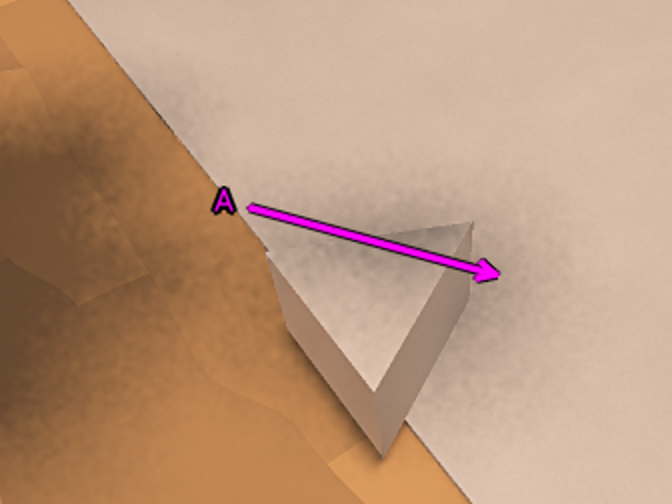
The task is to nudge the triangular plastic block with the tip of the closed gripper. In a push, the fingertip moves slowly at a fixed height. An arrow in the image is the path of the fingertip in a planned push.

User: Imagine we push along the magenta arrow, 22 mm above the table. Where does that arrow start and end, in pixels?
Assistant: From (251, 208) to (495, 274)

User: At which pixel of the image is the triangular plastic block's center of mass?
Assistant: (376, 323)

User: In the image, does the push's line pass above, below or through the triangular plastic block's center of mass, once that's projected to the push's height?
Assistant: Above it

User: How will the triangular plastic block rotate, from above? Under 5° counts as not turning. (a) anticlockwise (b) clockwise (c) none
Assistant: b
